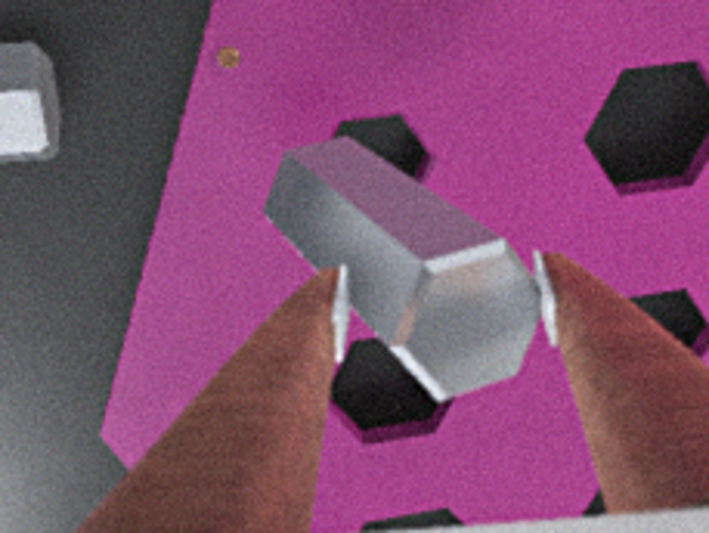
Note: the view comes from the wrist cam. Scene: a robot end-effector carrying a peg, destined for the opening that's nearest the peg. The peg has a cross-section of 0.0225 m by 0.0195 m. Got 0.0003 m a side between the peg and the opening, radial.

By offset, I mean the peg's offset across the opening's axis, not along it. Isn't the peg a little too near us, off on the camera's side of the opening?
Yes

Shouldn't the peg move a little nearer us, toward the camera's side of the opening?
No

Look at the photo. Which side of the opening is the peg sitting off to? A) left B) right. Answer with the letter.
A

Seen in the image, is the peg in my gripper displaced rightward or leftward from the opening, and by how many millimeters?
Leftward, 10.8 mm

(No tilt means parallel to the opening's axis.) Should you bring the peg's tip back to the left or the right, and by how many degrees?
The right, 15.1°

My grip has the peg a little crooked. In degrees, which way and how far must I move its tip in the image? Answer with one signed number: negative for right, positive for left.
-15.1°

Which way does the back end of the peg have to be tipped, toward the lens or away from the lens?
Away from the lens

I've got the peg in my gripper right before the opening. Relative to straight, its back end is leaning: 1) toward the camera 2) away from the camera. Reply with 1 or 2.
1

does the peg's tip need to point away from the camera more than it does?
no
